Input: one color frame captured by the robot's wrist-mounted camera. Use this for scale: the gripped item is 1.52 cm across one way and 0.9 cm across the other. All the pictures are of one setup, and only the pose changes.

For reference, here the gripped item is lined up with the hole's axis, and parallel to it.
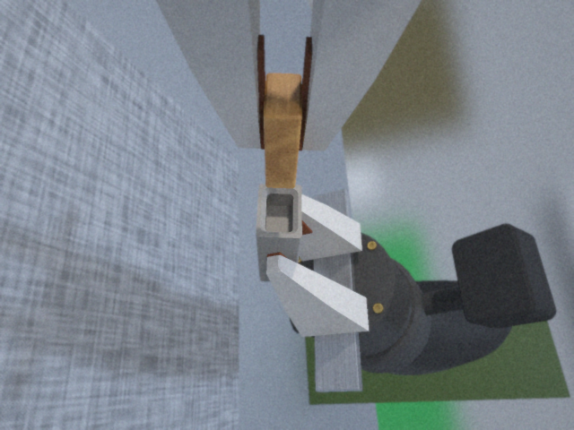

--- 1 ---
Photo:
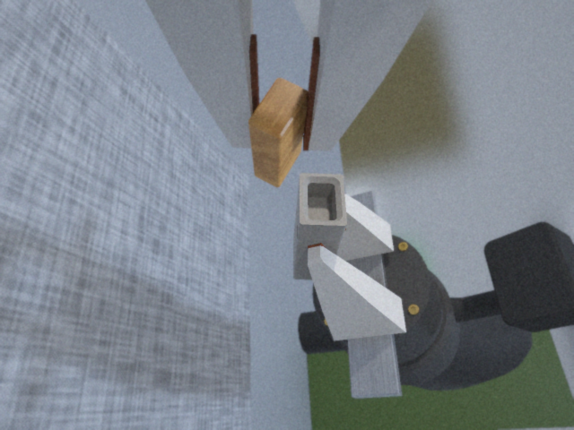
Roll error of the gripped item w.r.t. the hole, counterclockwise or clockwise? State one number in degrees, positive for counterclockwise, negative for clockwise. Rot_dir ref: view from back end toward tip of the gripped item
-27
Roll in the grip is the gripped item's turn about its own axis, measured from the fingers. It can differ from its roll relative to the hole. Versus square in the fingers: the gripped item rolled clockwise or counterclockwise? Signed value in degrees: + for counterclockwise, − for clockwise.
-27
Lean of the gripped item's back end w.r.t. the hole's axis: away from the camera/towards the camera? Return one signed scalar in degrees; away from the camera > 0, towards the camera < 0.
-14
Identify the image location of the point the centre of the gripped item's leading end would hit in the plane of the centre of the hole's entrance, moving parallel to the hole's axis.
(277, 199)
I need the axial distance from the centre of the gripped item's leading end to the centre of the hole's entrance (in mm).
19

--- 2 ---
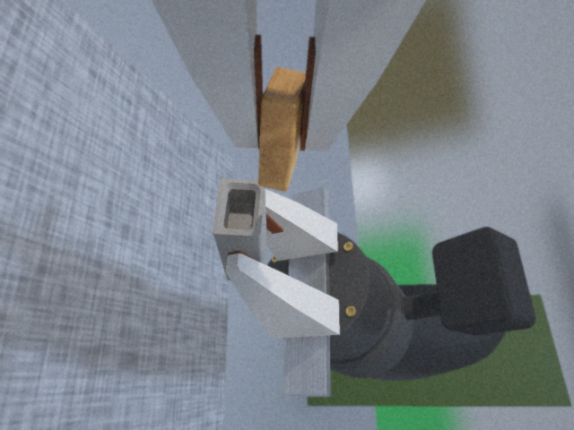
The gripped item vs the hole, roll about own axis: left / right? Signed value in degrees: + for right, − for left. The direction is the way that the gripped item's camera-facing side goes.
-11
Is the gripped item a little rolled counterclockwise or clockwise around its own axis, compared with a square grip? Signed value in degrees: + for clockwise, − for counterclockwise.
12
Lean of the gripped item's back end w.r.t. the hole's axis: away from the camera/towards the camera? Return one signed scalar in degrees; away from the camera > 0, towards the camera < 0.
9
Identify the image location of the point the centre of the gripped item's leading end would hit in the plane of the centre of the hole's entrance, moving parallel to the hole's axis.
(277, 206)
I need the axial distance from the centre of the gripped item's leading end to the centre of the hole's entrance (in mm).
21
